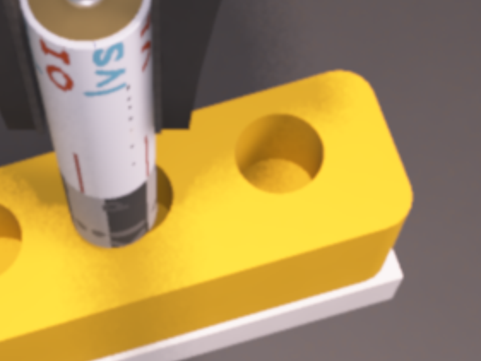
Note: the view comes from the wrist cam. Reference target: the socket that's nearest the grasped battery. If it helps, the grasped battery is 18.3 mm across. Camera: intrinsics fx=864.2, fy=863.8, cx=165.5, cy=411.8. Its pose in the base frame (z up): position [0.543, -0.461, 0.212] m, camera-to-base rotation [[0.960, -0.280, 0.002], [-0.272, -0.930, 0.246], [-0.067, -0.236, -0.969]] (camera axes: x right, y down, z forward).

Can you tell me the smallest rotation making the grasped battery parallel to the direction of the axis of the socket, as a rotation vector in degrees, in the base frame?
[-1, -4, 0]
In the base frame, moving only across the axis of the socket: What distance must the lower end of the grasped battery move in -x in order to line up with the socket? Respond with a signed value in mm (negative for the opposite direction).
-4.0
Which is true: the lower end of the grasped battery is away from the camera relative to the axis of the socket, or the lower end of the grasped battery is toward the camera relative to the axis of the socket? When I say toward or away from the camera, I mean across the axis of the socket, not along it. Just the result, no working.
toward
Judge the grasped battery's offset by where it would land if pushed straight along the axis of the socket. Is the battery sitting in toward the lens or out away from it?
in
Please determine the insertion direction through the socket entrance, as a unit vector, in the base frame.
[0.00, 0.00, -1.00]
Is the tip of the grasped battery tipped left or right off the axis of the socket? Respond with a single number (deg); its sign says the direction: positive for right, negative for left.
-4
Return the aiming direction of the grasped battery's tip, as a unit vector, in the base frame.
[-0.06, 0.02, -1.00]
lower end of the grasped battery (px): (113, 209)
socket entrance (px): (128, 197)
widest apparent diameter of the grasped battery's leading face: 86 px
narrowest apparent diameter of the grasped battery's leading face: 78 px
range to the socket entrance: 19.2 cm
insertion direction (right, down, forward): [0.07, 0.24, 0.97]
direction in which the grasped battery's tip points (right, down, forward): [0.00, 0.24, 0.97]
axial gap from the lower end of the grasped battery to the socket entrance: 2.5 mm
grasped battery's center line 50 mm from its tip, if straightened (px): (72, 59)
